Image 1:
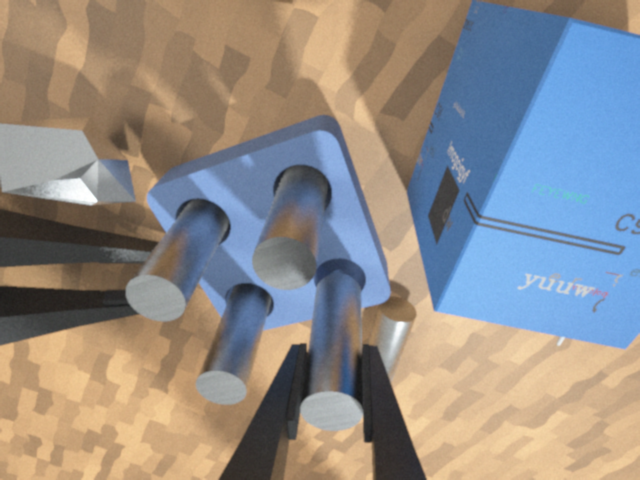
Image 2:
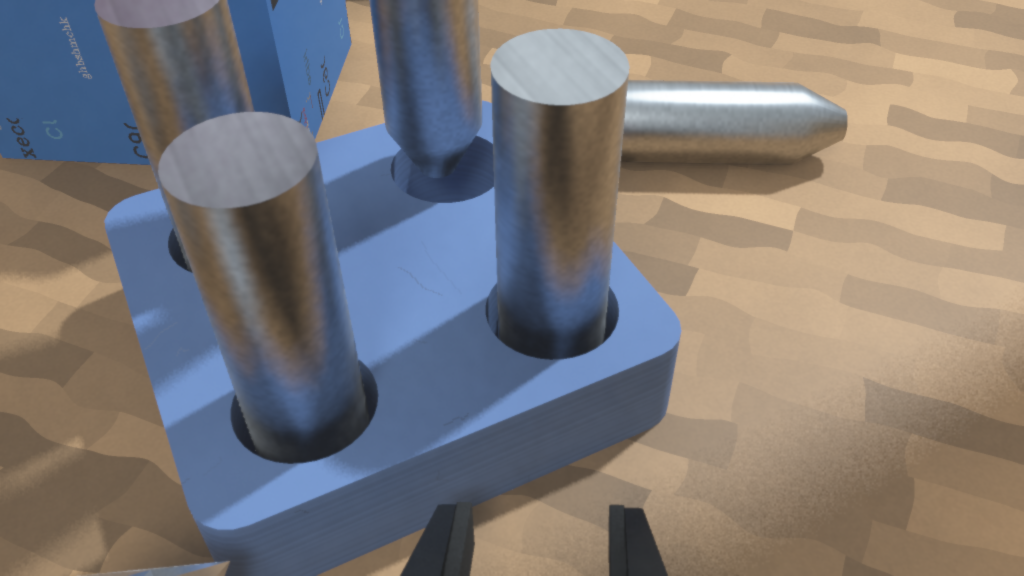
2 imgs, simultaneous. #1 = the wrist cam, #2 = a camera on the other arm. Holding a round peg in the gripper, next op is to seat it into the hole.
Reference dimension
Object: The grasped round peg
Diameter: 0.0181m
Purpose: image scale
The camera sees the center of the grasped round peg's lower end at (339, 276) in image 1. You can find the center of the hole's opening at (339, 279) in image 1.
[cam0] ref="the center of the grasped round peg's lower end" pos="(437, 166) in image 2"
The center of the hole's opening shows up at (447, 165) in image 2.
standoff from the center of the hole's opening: 0.2 mm

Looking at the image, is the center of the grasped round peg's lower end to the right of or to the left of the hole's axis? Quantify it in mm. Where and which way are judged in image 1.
0.2 mm left
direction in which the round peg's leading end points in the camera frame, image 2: [0.01, 0.70, 0.71]
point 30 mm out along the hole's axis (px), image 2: (437, 27)
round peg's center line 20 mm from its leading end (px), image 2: (430, 77)
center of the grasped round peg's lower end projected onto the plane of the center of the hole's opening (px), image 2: (437, 167)
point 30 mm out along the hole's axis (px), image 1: (336, 330)

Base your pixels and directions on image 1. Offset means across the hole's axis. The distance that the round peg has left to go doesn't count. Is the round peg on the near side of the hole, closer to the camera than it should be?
Yes

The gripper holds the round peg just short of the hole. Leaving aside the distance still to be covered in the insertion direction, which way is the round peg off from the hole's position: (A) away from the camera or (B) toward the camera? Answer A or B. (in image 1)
B
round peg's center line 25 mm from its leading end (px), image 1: (337, 317)
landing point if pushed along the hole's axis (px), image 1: (339, 276)

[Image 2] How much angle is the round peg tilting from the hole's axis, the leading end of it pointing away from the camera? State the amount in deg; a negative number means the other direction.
0
